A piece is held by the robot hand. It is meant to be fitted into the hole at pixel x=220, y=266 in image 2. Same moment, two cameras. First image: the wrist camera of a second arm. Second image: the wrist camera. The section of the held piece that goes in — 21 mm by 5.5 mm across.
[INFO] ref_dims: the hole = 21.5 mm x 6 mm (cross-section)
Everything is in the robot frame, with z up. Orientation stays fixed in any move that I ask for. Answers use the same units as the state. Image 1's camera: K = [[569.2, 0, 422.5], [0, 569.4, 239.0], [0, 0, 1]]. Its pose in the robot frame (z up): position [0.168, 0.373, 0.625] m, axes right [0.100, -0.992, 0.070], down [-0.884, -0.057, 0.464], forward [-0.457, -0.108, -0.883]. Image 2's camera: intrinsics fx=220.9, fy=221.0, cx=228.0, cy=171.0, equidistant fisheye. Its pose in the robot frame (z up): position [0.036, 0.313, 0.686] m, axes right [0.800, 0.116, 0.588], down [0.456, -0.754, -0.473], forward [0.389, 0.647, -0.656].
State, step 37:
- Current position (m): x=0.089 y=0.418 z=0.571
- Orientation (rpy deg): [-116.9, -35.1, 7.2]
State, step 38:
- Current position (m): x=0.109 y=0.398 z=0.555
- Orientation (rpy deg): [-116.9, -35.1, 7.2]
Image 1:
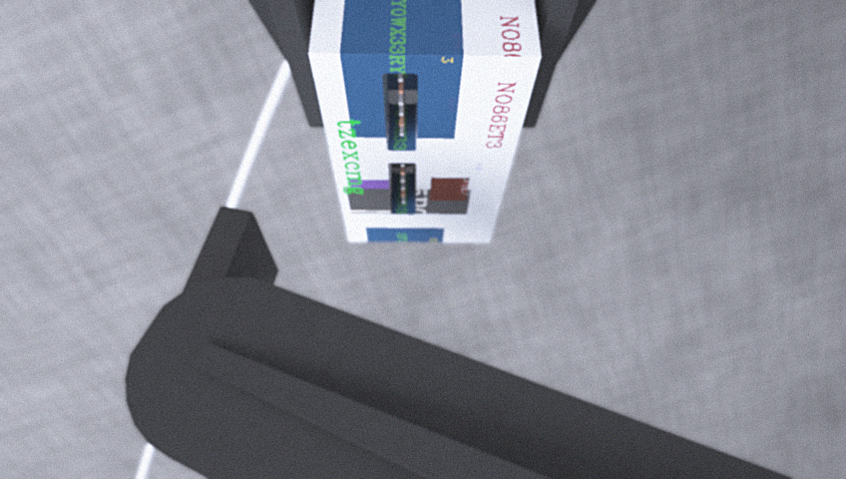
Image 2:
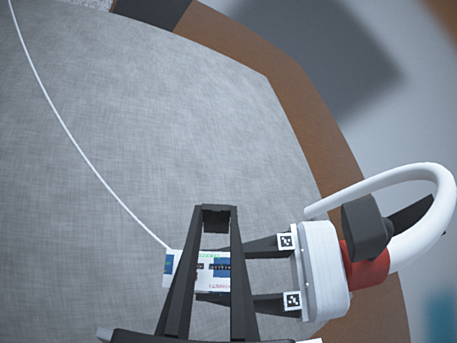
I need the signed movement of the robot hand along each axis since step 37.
x=0.020 y=-0.020 z=-0.016
